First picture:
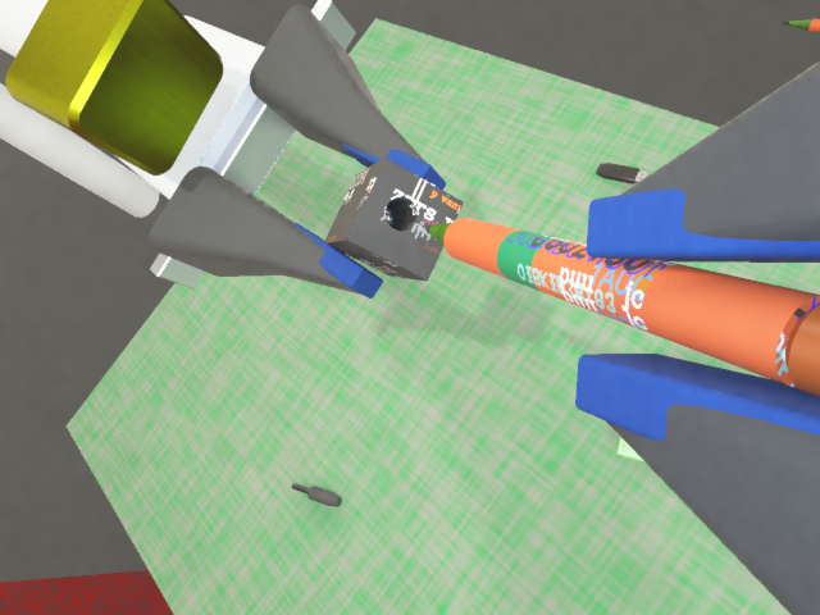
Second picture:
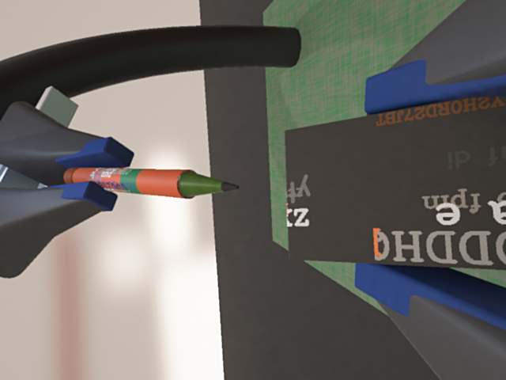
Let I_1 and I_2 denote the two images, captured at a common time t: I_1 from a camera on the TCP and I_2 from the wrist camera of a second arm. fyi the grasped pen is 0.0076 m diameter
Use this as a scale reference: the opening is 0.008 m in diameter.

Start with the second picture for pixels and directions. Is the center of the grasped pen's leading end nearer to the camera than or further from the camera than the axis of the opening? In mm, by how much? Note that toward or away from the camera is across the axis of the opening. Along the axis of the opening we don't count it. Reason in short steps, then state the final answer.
The second picture: leading end at (238,187), opening at (308,200)
The first picture: leading end at (426,228), opening at (401,213)
Let g be the gap along the axis, d the offset away from the second picture's camera, and s the offset downward in the second picture
s ≈ -3.7 mm
In the second picture it looks 15.1 mm out along the axis: 0.92 g - 0.39 d - 0.01 s = 15.1
In the first picture it looks 4.2 mm out along the axis: 0.31 g + 0.67 d + 0.68 s = 4.2
Solving: g = 17.2 mm, d = 2.0 mm
Answer: 2.0 mm further
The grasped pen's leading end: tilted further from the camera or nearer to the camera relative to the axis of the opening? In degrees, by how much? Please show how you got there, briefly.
Leading end at (238,187)
50 mm back along its center line: (121,180)
If it were straight, that would be at (101,198)
The difference has a component of 19.5 px further from the camera
At about 2.88 px/mm, that's 19.5 / 2.88 = 6.8 mm
Its back end leans asin(6.8 / 50) = 8° that way, so its leading end points nearer to the camera
Answer: 8° nearer
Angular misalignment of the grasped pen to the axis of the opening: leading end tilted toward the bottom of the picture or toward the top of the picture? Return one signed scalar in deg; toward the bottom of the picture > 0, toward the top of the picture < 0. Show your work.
Leading end at (238,187)
50 mm back along its center line: (121,180)
If it were straight, that would be at (101,198)
The difference has a component of 18.0 px toward the top of the picture
At about 3.25 px/mm, that's 18.0 / 3.25 = 5.5 mm
Its back end leans asin(5.5 / 50) = 6° that way, so its leading end points toward the bottom of the picture
Answer: +6
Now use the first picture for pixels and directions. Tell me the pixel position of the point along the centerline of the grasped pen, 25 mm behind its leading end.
(485,245)
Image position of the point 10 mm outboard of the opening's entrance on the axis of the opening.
(415,210)
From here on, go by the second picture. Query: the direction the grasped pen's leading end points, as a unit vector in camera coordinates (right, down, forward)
[0.77, 0.05, -0.64]
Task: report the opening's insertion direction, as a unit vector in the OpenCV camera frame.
[0.84, -0.07, -0.53]
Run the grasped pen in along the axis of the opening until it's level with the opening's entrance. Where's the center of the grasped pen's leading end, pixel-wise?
(310,181)
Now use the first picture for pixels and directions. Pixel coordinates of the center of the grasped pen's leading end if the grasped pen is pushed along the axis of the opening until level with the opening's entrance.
(401,231)
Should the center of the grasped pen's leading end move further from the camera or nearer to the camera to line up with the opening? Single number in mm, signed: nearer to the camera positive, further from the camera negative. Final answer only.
-1.0
